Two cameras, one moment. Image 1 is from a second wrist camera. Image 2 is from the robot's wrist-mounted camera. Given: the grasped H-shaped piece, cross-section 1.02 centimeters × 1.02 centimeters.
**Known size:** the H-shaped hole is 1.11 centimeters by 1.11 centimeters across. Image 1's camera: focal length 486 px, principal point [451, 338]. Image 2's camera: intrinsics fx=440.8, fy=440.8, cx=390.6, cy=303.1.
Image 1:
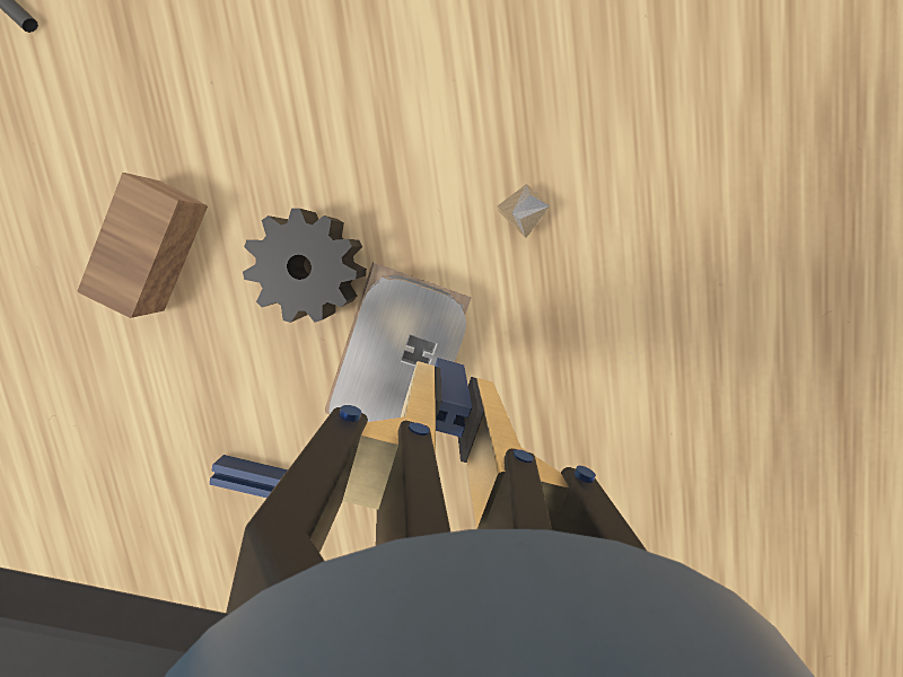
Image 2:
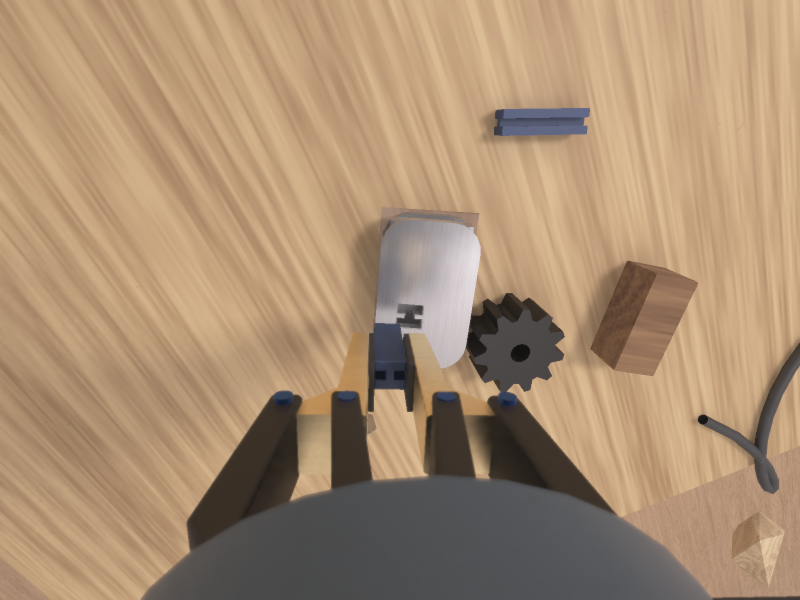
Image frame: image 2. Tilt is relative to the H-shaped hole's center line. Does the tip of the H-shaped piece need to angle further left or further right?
Further right

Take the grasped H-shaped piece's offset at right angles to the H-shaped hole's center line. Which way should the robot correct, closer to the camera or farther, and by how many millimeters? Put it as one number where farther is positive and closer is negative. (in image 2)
+1.0 mm

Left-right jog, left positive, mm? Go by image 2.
-10.0 mm

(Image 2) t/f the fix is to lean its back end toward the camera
false

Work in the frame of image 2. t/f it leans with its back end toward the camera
true
